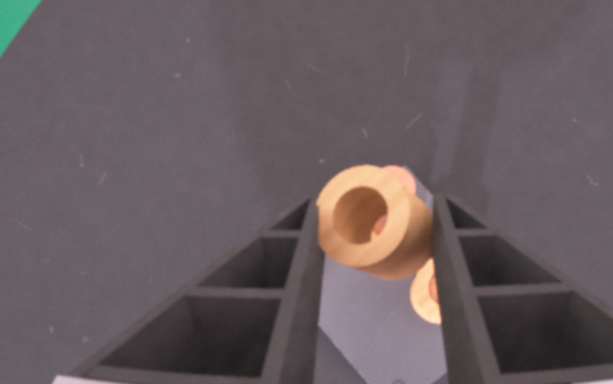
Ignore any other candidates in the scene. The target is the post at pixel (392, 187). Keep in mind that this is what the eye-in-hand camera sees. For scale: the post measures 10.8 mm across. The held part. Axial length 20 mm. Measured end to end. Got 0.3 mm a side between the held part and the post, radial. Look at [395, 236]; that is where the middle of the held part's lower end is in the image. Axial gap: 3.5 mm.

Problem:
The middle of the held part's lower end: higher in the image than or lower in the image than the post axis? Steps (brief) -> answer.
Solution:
Lower end at [395, 236], post at [392, 187]
Gap along the axis ≈ 3.5 mm
Pushed straight on, it lands at [394, 239]
Its miss has a component of 51.6 px toward the bottom of the picture
Scale that way ≈ 4.21 px/mm
Offset = 51.6 / 4.21 = 12.3 mm
=> Lower
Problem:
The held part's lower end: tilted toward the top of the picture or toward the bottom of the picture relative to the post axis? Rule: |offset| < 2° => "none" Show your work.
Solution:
Lower end at [395, 236]
20 mm back along its center line: [360, 215]
If it were straight, that would be at [398, 216]
The difference has a component of 1.4 px toward the top of the picture
At about 5.2 px/mm, that's 1.4 / 5.2 = 0.3 mm
Its top leans asin(0.3 / 20) = 1° that way, so its lower end points toward the bottom of the picture
=> none
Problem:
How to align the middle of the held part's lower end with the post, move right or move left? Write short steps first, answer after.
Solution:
Lower end at [395, 236], post at [392, 187]
Gap along the axis ≈ 3.5 mm
Pushed straight on, it lands at [394, 239]
Its miss has a component of 2.7 px right
Scale that way ≈ 4.33 px/mm
Offset = 2.7 / 4.33 = 0.6 mm
=> Left
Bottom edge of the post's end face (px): [392, 210]
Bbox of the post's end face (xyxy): [369, 166, 415, 210]
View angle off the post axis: 16°
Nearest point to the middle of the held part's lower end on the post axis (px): [392, 183]
